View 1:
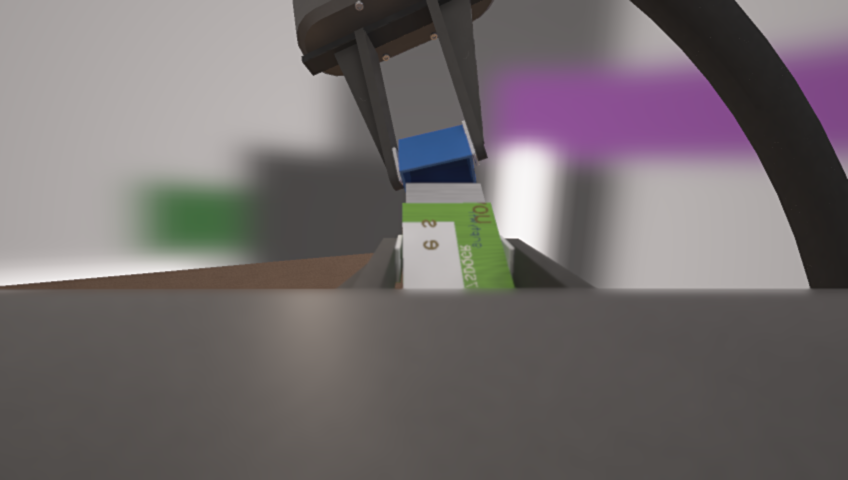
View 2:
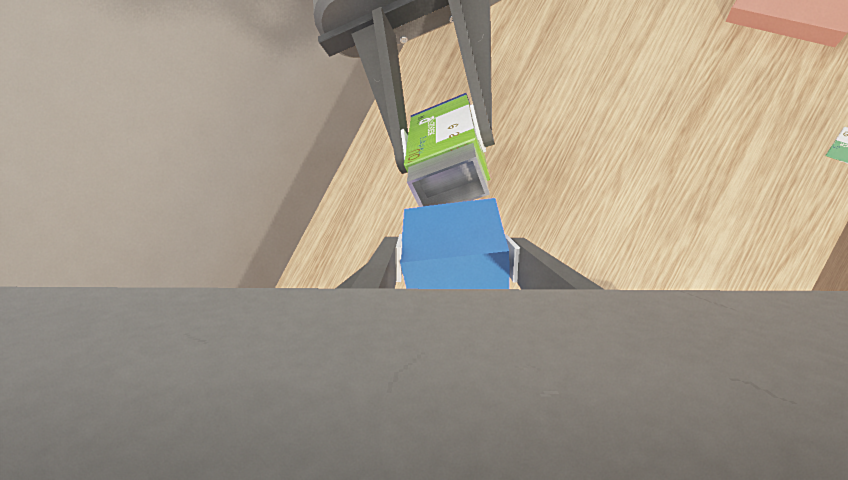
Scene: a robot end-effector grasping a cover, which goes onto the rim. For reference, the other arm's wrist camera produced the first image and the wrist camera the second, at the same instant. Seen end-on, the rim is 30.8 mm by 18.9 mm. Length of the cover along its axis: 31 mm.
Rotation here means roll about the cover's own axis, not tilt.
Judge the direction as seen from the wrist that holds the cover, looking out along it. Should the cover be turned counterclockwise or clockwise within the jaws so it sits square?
Clockwise
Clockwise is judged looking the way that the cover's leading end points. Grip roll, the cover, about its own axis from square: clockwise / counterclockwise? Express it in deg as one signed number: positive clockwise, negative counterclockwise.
-9
